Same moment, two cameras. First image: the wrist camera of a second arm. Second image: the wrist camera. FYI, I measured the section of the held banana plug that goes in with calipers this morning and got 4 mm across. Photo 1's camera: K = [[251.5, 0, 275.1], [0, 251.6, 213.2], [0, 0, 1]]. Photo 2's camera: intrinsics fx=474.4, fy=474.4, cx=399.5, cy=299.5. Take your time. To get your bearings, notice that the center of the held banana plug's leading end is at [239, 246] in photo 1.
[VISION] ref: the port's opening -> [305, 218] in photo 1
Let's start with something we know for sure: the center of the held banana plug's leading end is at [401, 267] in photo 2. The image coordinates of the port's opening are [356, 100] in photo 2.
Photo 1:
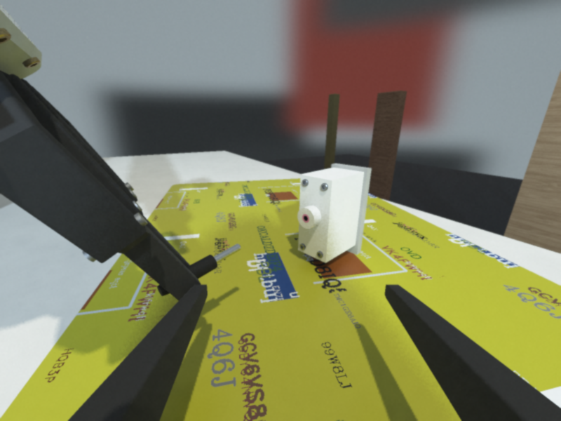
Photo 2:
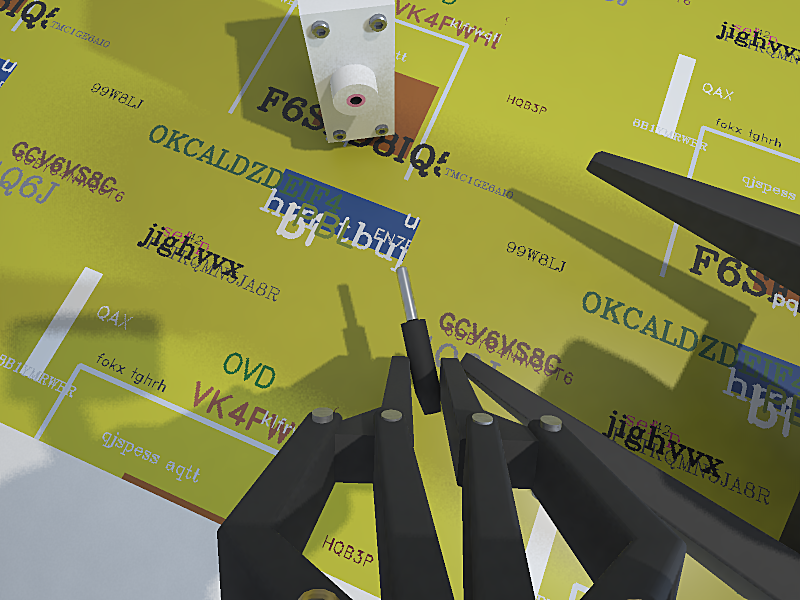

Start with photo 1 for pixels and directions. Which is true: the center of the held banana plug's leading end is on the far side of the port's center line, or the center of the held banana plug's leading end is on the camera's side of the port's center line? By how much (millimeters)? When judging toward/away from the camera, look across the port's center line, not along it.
camera's side, 6 mm
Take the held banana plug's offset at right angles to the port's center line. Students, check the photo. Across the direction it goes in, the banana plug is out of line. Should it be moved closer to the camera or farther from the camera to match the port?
Farther
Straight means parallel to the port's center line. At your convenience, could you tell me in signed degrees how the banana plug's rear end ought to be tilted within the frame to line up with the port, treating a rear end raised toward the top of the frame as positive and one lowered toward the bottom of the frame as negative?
+7.1°
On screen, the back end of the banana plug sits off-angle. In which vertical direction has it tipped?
Down
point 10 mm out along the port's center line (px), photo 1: [296, 221]
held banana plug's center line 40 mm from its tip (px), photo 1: [173, 283]
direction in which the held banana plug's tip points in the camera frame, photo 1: [0.69, -0.35, 0.64]
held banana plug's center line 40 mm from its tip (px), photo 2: [427, 390]
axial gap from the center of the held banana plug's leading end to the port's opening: 66 mm
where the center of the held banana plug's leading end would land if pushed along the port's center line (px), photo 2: [372, 94]
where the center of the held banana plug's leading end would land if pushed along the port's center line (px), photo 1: [311, 218]
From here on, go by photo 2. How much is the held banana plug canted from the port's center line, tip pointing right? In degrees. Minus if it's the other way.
-2.7
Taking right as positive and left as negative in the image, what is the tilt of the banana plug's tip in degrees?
-2.7°
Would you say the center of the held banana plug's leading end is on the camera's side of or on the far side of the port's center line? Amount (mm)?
camera's side, 2 mm
